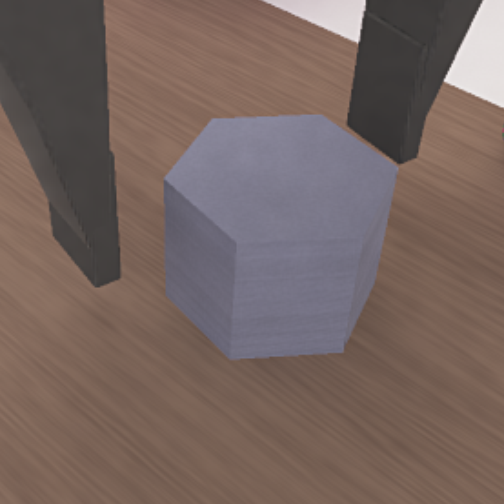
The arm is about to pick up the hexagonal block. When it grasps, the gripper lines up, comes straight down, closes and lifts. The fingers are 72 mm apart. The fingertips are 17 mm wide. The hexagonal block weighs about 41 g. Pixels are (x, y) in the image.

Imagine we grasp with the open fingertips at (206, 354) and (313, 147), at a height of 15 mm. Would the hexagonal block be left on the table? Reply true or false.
false
